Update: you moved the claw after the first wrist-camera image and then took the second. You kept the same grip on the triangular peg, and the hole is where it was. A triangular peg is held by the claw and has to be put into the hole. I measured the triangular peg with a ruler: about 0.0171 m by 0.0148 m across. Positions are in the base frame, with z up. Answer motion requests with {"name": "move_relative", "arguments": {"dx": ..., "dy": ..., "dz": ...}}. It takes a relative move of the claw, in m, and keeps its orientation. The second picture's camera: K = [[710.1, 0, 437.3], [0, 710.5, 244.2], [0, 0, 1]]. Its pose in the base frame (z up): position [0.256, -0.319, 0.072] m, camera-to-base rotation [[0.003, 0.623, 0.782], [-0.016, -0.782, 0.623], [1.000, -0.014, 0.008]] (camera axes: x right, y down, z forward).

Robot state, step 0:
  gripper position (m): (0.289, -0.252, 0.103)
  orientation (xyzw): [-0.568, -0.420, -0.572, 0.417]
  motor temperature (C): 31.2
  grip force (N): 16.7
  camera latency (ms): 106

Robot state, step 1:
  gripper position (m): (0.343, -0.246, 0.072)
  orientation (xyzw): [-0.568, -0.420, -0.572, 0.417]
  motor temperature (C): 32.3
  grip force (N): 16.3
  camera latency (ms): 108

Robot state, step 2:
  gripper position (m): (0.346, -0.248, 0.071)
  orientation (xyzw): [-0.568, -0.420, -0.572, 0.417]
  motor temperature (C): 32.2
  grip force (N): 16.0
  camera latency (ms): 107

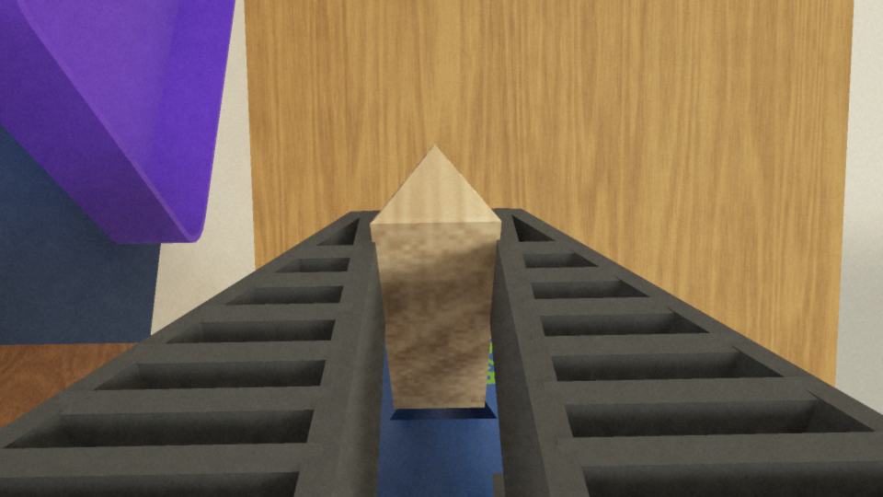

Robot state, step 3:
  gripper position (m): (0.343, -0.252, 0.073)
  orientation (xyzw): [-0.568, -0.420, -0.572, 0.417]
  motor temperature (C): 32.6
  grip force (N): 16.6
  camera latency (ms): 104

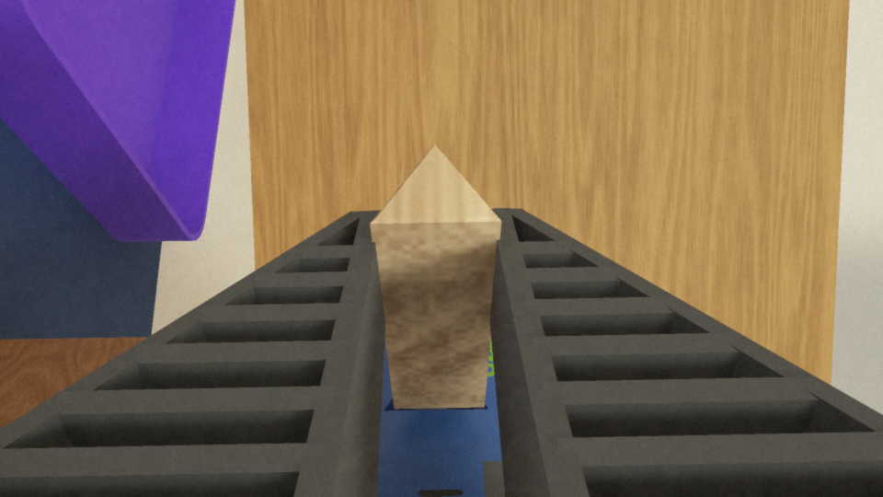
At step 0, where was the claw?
(0.289, -0.252, 0.103)
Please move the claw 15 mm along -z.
{"name": "move_relative", "arguments": {"dx": 0.000, "dy": 0.000, "dz": -0.015}}
